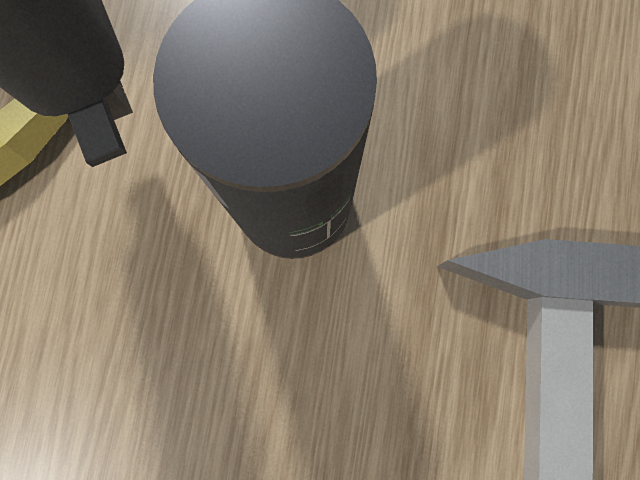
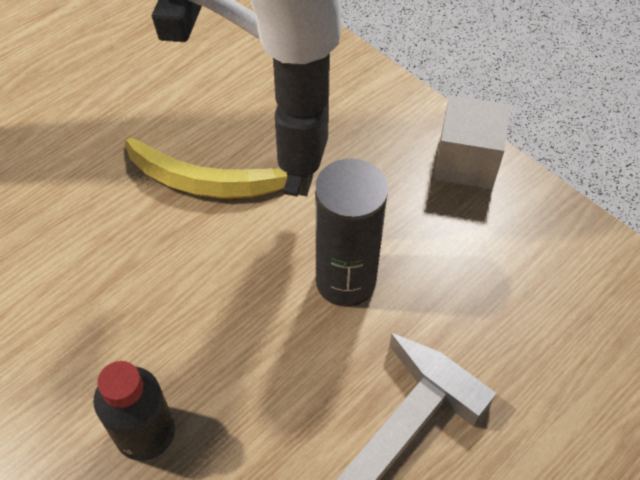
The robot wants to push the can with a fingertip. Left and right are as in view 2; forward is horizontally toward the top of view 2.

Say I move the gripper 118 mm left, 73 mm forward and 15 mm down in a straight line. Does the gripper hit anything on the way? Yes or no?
No
